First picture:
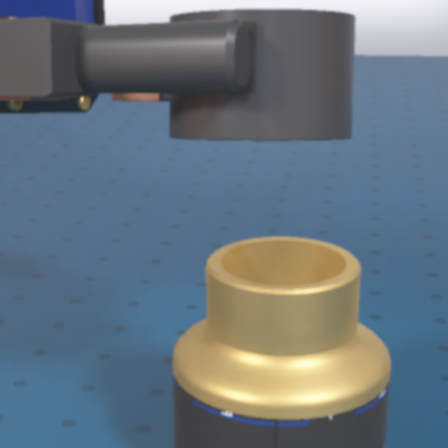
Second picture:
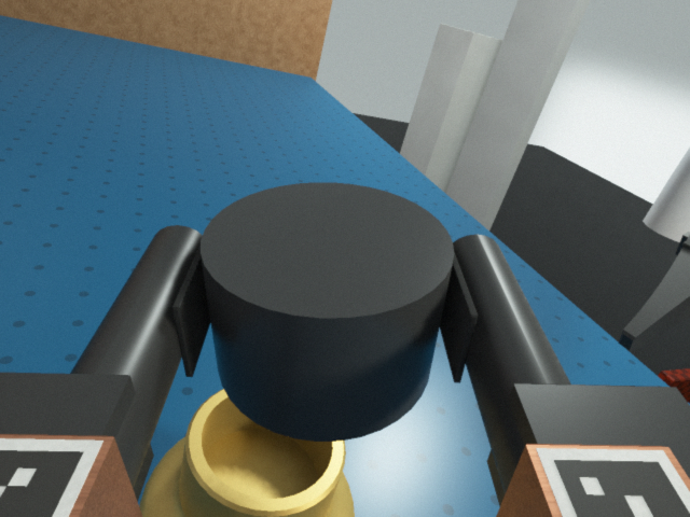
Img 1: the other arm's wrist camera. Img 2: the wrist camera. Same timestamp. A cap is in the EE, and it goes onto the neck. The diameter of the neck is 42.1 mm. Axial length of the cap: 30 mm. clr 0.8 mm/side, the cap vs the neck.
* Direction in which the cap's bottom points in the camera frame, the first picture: [0.00, 0.98, 0.18]
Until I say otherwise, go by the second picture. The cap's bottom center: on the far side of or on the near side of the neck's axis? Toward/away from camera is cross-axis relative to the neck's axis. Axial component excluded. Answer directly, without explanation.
Near side
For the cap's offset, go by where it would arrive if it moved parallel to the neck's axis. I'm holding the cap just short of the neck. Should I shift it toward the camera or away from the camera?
I should shift it away from the camera.
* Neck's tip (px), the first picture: [282, 261]
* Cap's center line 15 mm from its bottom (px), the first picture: [260, 78]
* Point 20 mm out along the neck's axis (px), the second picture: [283, 381]
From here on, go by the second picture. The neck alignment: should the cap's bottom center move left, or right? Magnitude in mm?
7.5 mm left
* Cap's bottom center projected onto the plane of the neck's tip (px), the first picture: [257, 267]
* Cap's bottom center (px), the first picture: [259, 137]
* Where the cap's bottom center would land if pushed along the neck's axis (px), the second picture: [294, 455]
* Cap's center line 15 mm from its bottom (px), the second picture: [326, 297]
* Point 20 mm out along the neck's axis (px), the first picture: [284, 191]
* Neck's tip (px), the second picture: [269, 437]
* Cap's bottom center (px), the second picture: [325, 350]
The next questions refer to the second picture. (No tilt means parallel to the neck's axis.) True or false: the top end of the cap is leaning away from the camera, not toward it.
False
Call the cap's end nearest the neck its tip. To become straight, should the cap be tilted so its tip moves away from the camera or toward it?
It should be tilted so its tip moves toward the camera.
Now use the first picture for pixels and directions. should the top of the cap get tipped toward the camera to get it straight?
yes
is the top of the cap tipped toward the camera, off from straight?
no
